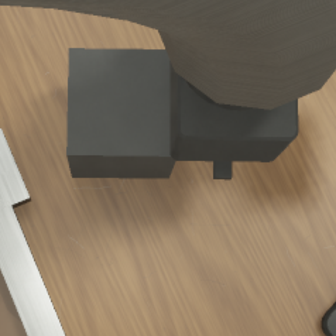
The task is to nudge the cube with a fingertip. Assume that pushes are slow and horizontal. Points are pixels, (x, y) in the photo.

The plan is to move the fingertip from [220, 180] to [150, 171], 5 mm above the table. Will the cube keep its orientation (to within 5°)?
No
